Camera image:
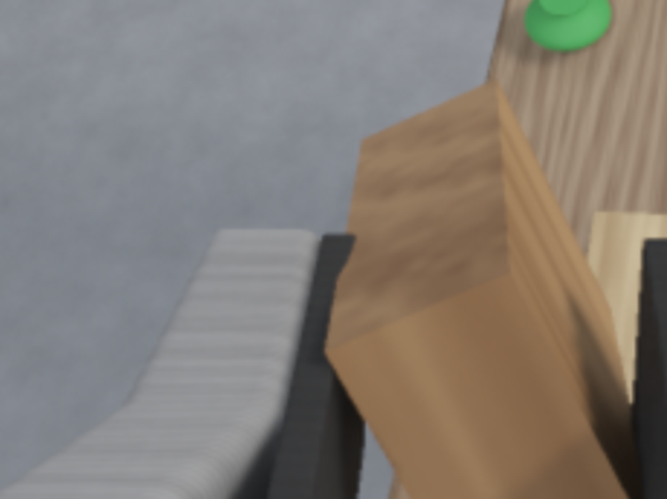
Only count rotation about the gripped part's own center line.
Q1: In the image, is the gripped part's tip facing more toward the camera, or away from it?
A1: Away

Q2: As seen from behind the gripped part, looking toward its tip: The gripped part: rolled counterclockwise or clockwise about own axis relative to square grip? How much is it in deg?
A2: Counterclockwise, 26°
